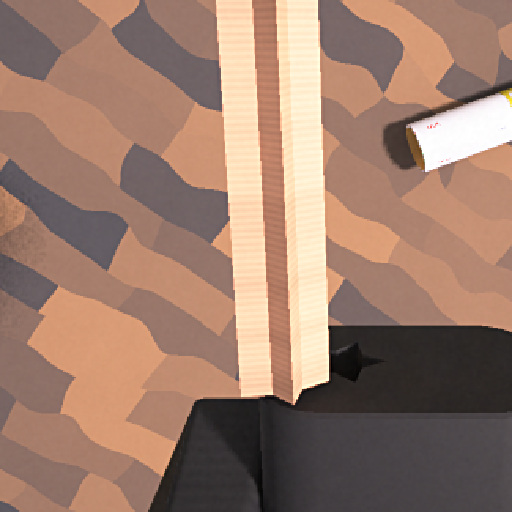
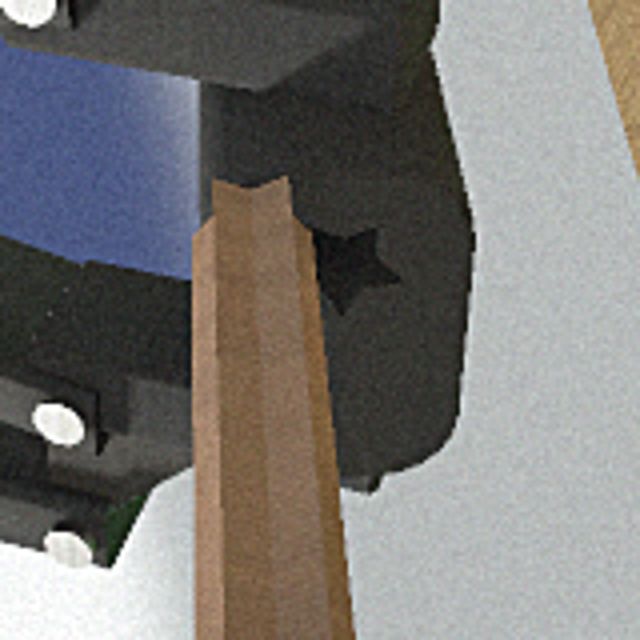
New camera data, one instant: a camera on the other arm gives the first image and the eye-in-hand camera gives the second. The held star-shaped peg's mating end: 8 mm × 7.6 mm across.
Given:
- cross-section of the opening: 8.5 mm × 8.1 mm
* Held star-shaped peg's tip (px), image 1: (283, 383)
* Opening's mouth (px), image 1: (342, 361)
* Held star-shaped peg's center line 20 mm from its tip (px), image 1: (272, 166)
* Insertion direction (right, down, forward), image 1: [0.00, 0.98, 0.22]
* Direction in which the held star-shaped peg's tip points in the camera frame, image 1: [0.01, 0.97, 0.22]
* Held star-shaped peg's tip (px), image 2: (251, 217)
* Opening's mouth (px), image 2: (343, 266)
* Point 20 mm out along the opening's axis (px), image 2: (371, 478)
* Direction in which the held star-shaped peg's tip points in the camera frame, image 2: [0.00, -0.54, 0.84]
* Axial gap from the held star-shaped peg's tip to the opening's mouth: 1 mm
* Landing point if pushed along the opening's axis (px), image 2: (250, 207)
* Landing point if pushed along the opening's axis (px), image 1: (283, 394)
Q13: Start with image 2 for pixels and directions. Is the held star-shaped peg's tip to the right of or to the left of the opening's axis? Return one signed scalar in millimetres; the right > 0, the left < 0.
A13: -6
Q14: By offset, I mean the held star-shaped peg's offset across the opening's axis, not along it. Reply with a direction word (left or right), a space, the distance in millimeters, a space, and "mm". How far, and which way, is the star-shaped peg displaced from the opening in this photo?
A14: left 6 mm
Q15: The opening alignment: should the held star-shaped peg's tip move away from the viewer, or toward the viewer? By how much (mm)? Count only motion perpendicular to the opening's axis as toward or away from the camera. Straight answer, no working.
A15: 6 mm away
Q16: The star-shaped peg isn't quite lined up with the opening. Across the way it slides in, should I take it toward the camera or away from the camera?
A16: away
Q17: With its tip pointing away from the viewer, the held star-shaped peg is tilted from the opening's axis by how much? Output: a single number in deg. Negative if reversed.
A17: 1
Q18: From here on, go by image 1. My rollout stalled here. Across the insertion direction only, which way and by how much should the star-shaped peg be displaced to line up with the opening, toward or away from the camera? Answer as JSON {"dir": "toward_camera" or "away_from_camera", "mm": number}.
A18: {"dir": "away_from_camera", "mm": 6}
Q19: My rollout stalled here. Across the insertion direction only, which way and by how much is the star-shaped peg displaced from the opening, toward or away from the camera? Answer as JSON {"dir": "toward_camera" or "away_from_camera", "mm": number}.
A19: {"dir": "toward_camera", "mm": 6}
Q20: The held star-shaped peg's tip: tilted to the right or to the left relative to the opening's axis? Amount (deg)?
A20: 1° right
